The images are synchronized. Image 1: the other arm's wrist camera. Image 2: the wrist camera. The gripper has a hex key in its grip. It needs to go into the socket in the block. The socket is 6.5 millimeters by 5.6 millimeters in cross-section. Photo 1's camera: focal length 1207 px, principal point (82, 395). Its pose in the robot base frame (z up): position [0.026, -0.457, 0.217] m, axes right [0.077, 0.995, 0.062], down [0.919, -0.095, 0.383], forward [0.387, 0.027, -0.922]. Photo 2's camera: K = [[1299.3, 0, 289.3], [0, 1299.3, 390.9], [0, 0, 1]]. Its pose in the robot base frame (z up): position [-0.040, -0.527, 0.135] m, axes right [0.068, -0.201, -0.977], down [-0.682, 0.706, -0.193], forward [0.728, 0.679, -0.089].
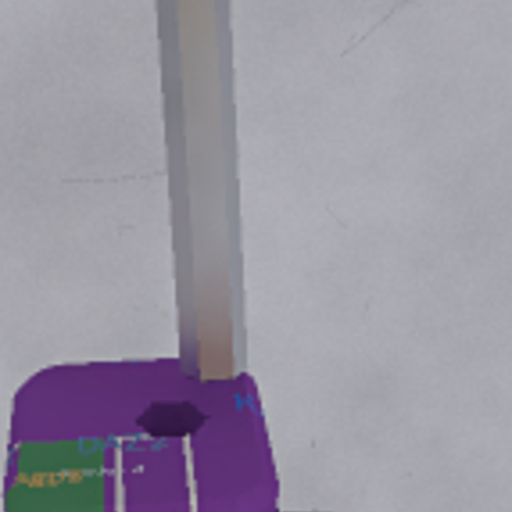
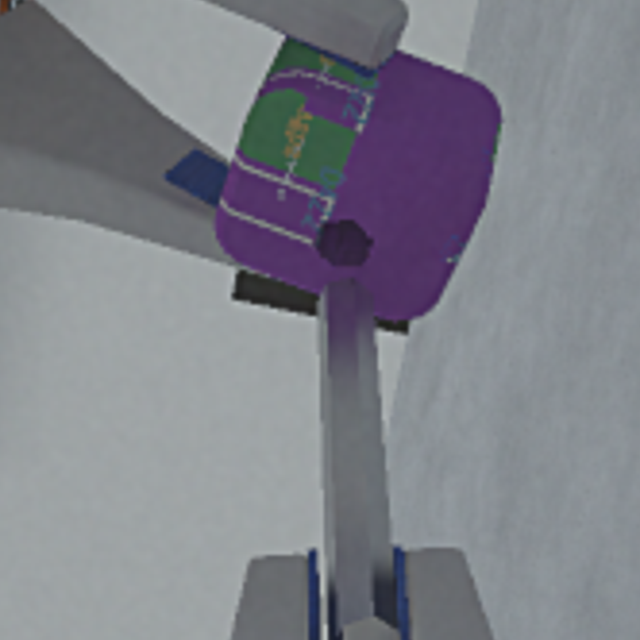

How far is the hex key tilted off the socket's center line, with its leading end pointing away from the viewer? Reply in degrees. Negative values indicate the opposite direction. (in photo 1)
-12

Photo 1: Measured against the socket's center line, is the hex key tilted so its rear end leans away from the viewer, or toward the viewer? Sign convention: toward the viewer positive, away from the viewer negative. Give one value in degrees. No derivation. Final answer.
-12

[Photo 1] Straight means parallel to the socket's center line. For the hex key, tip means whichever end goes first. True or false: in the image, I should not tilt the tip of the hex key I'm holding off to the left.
False

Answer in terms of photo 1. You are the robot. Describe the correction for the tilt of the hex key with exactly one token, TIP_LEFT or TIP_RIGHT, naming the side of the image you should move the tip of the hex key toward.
TIP_LEFT

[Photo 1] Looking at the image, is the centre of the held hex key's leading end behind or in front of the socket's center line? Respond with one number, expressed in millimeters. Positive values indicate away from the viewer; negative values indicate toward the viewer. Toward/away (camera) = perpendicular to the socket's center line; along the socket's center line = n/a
2

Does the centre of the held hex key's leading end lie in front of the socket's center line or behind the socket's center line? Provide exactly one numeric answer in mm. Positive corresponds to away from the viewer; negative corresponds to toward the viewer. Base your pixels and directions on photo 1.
2
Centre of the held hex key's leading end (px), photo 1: (214, 374)
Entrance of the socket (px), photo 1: (171, 417)
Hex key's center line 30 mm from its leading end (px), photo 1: (194, 16)
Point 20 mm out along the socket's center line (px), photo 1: (163, 204)
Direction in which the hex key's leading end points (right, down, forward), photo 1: [0.09, 0.94, 0.32]
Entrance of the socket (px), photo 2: (343, 244)
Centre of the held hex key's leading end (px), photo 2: (345, 296)
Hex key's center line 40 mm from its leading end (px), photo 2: (361, 608)
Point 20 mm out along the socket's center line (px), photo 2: (303, 366)
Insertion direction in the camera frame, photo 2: [0.21, -0.65, 0.73]
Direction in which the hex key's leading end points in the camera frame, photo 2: [0.00, -0.69, 0.73]
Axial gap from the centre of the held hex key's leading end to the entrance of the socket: 3 mm
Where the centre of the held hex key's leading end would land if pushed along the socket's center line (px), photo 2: (350, 280)
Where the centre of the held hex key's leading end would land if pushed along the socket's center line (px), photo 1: (215, 402)
